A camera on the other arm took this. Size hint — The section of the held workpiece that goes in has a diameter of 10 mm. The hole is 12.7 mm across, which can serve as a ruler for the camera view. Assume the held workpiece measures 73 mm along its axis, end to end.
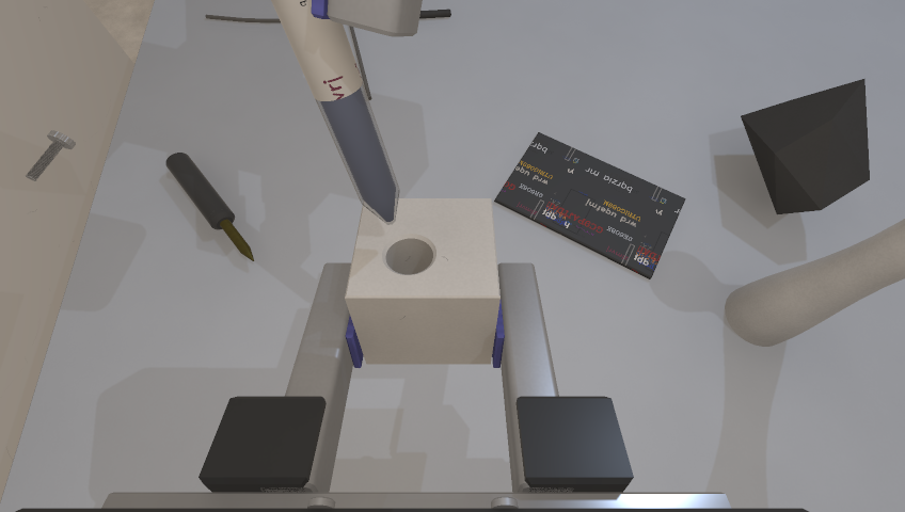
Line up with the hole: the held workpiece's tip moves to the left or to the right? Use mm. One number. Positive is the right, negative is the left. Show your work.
Leading end at (390, 221), hole at (409, 253)
Gap along the axis ≈ 8.3 mm
Pushed straight in, it lands at (393, 243)
Its miss has a component of 13.9 px to the left
Scale that way ≈ 3.75 px/mm
Offset = 13.9 / 3.75 = 3.7 mm
Final answer: 3.7
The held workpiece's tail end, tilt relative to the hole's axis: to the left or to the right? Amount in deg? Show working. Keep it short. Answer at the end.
Leading end at (390, 221)
50 mm back along its center line: (308, 12)
If it were straight, that would be at (358, 12)
The difference has a component of 51.5 px to the left
At about 5.92 px/mm, that's 51.5 / 5.92 = 8.7 mm
Its tail end leans asin(8.7 / 50) = 10° that way, so its leading end points to the right
Final answer: Left, 10°
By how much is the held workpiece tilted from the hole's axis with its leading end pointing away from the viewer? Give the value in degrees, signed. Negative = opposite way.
-5
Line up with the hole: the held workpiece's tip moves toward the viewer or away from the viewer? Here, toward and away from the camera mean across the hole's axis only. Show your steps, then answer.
Leading end at (390, 221), hole at (409, 253)
Gap along the axis ≈ 8.3 mm
Pushed straight in, it lands at (393, 243)
Its miss has a component of 12.5 px away from the viewer
Scale that way ≈ 2.78 px/mm
Offset = 12.5 / 2.78 = 4.5 mm
Final answer: Toward
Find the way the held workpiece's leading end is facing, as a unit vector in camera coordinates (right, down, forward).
[0.19, 0.68, 0.71]
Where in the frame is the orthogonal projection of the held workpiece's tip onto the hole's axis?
(406, 232)
